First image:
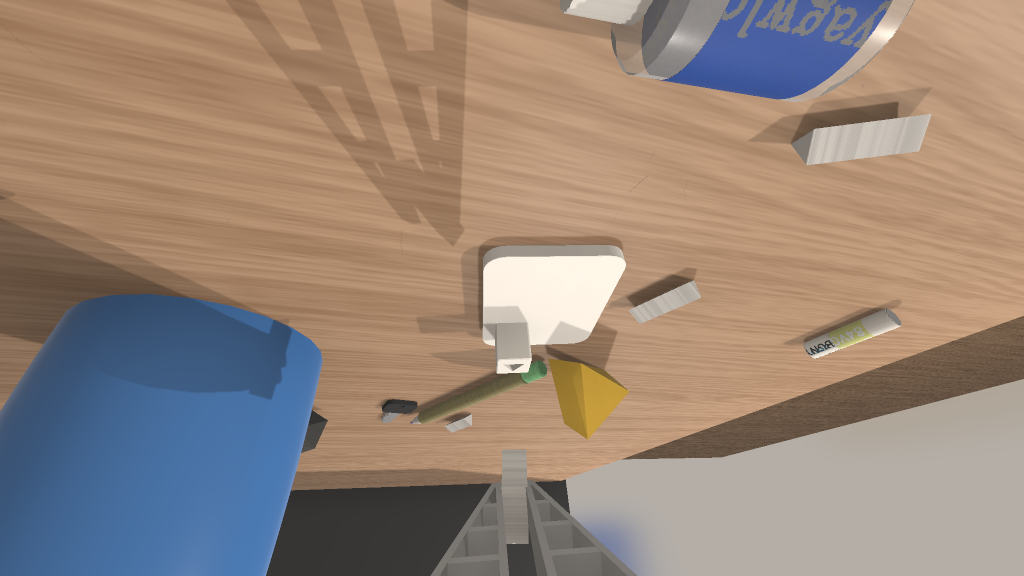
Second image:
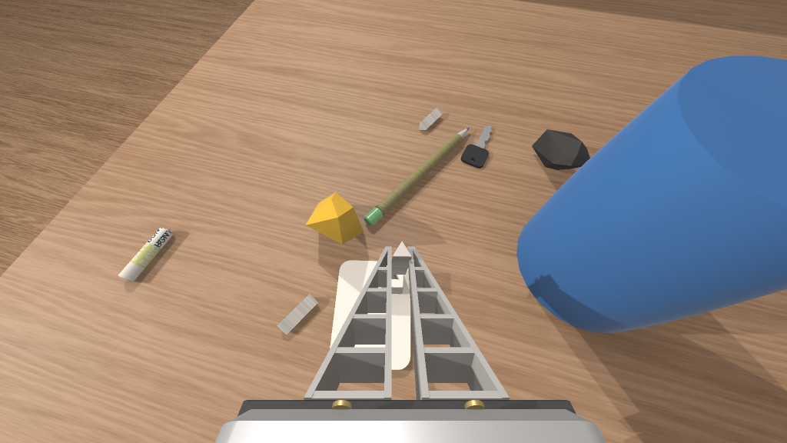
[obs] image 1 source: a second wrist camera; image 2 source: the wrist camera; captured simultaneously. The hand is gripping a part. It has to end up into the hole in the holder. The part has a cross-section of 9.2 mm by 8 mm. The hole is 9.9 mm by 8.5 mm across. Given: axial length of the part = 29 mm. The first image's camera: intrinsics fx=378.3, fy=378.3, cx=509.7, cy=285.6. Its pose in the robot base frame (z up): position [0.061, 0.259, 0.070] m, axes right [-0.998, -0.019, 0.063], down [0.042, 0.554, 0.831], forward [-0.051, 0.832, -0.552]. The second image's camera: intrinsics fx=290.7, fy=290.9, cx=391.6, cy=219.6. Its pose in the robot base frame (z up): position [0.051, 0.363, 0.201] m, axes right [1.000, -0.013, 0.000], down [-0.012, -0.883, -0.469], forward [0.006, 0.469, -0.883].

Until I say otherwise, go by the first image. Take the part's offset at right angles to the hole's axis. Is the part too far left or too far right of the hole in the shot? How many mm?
Left, 2.2 mm
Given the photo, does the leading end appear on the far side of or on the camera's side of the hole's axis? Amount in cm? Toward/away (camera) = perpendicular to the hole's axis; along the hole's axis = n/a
camera's side, 0.87 cm
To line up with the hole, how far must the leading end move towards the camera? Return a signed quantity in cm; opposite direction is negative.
-0.87
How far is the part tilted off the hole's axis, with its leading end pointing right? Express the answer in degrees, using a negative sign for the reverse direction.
4
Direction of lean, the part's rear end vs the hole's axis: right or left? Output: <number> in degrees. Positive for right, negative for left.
-4
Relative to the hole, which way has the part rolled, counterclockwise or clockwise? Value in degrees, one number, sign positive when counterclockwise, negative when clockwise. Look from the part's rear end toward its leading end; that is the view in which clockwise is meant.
2
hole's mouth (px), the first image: [513, 366]
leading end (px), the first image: [514, 450]
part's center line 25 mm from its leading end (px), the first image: [514, 528]
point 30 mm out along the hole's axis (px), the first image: [518, 435]
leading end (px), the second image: [397, 269]
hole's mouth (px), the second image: [392, 275]
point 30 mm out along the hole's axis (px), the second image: [392, 260]
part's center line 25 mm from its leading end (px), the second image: [401, 254]
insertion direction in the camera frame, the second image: [0.00, 0.47, 0.88]
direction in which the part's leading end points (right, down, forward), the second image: [-0.06, 0.46, 0.89]
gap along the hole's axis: 3.73 cm
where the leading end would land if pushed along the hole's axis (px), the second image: [396, 287]
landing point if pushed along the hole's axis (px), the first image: [508, 359]
